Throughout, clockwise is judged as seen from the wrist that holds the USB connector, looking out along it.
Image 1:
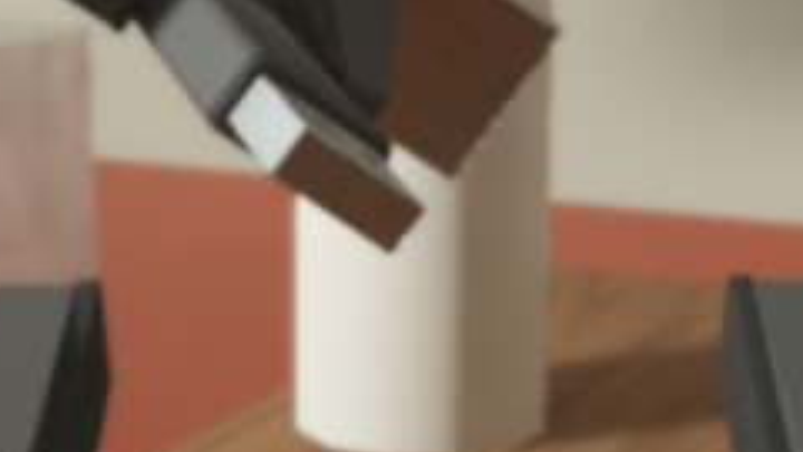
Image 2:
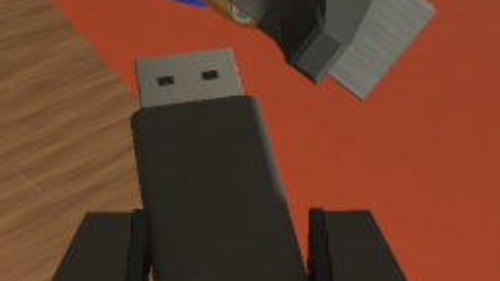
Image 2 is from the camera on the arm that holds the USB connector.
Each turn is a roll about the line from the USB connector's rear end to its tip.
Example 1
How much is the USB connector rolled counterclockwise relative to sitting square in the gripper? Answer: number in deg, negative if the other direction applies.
3.1
